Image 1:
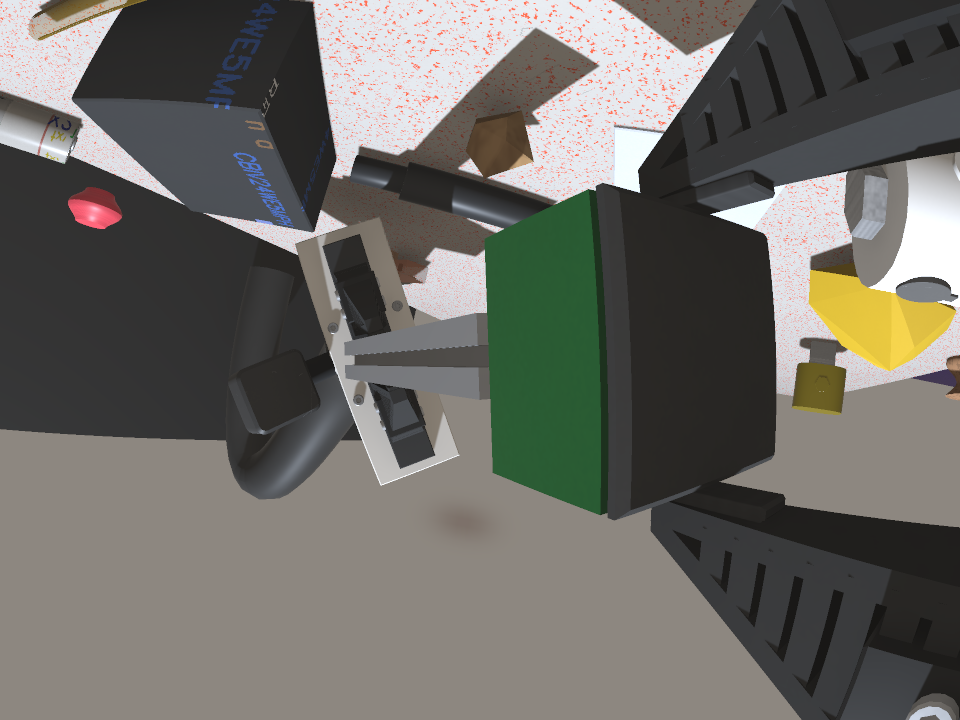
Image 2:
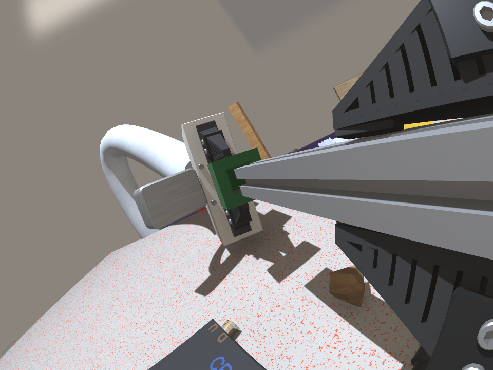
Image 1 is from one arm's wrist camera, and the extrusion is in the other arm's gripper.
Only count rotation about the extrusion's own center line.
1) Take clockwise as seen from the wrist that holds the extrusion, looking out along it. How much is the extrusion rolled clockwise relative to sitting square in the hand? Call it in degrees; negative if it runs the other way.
-17.8
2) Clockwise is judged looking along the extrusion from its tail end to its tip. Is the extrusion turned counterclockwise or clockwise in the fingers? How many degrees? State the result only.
Counterclockwise, 17.8°
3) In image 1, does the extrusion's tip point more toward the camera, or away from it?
Toward
